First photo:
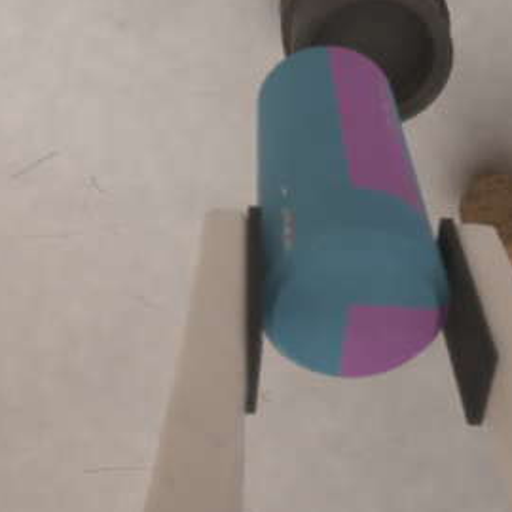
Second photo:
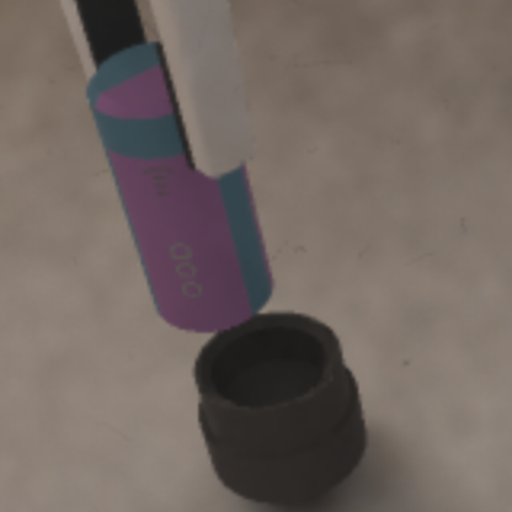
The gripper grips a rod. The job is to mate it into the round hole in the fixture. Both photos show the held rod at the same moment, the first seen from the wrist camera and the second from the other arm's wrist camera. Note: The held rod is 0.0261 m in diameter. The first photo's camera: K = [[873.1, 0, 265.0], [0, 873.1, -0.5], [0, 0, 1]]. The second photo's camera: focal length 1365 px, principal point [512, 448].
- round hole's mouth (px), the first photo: [373, 60]
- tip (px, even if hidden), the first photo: [323, 101]
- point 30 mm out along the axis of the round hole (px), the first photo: [395, 139]
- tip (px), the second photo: [216, 299]
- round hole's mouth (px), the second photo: [267, 359]
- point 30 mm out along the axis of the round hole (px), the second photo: [240, 254]
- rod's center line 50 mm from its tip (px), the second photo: [161, 102]
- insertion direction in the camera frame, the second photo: [0.06, 0.68, 0.73]
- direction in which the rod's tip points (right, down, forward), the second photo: [0.06, 0.68, 0.73]
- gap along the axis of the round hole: 13.3 mm
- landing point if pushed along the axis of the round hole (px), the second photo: [228, 343]
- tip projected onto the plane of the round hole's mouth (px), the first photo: [319, 69]

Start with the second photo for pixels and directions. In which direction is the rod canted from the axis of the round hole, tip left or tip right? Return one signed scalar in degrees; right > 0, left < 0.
0

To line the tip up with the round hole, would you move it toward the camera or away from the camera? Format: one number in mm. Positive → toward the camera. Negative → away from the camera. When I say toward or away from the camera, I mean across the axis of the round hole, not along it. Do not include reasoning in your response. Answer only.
8.6

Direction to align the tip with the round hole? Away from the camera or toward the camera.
toward

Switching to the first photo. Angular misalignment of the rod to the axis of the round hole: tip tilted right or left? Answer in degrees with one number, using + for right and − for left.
0
